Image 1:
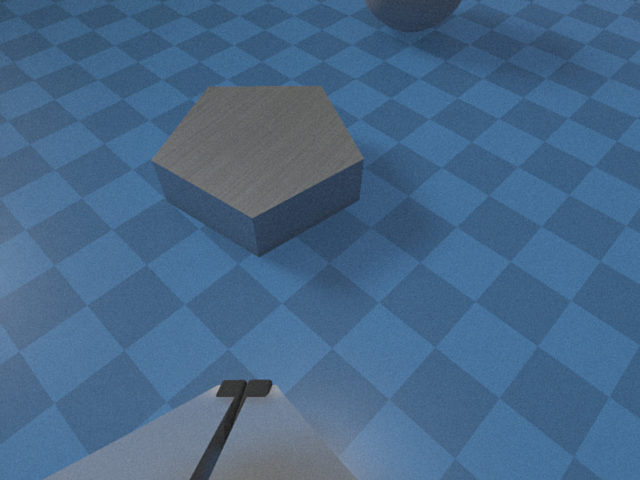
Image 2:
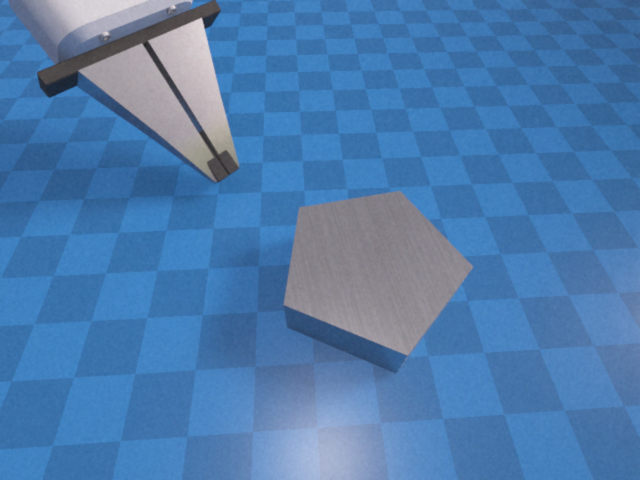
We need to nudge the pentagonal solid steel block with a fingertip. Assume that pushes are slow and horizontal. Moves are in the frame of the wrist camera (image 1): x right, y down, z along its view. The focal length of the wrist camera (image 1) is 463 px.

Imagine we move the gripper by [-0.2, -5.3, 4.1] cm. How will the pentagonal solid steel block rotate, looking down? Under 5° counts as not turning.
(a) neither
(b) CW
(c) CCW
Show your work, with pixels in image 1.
The push goes from [247, 390] to [259, 219].
In image 1, it goes mostly up.
The center of mass is at [262, 158]. Projected to the push's height, it's at [263, 165].
The push's line passes through the center of mass.
Pushing up, through the center of mass, slides it with almost no turn.
Answer: a

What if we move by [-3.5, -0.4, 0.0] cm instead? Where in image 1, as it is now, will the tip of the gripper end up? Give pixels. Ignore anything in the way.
[129, 379]
